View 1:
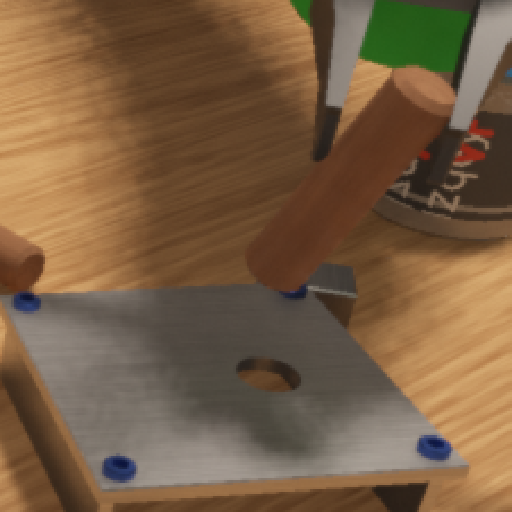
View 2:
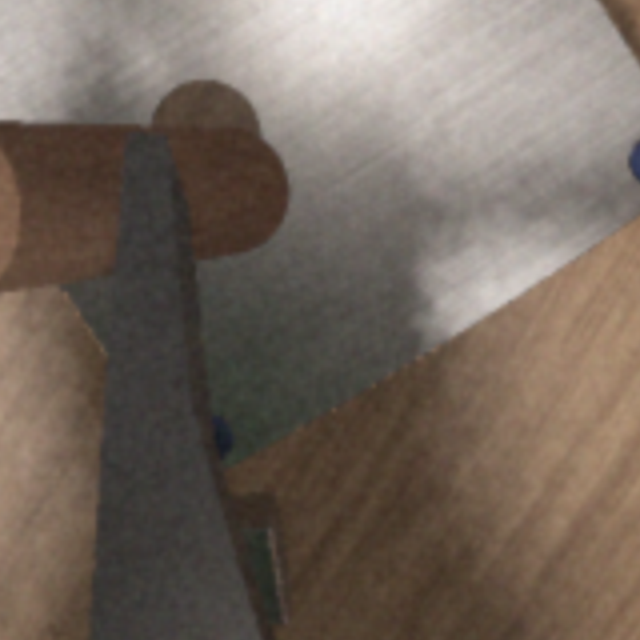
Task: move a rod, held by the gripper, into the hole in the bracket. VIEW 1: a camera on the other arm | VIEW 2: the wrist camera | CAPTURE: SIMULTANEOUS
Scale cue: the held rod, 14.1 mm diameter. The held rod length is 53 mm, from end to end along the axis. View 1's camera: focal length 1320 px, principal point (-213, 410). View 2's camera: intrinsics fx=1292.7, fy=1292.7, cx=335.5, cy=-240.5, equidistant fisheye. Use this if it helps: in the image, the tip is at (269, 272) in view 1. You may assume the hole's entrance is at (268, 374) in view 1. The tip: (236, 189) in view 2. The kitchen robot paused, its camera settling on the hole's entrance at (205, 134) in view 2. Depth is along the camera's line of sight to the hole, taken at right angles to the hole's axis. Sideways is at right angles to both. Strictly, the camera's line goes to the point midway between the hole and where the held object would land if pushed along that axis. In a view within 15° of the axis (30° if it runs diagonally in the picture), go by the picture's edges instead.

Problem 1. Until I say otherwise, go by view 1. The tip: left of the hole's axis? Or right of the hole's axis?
Left
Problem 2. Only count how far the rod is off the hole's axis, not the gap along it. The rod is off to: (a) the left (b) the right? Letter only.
a
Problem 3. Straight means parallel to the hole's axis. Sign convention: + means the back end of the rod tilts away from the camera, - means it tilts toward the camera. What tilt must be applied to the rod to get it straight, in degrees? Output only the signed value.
+6
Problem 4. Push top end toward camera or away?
away
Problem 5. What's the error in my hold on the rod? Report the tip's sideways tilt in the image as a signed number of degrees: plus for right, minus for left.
-21°
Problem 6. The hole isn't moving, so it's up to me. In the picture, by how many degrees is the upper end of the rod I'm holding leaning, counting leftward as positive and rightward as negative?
-21°
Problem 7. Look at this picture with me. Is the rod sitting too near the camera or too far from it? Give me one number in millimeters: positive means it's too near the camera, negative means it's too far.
-3.5 mm
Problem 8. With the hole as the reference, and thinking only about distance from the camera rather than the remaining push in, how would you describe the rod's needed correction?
Closer to the camera
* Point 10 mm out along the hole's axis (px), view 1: (279, 337)
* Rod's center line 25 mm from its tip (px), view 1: (340, 190)
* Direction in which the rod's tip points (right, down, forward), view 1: [-0.32, 0.60, 0.73]
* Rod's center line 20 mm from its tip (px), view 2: (146, 197)
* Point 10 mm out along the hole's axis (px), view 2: (196, 143)
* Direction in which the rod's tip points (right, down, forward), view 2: [0.36, 0.26, 0.89]
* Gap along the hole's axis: 23.1 mm
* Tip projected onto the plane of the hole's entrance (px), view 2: (250, 161)
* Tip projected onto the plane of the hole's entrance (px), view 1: (244, 360)
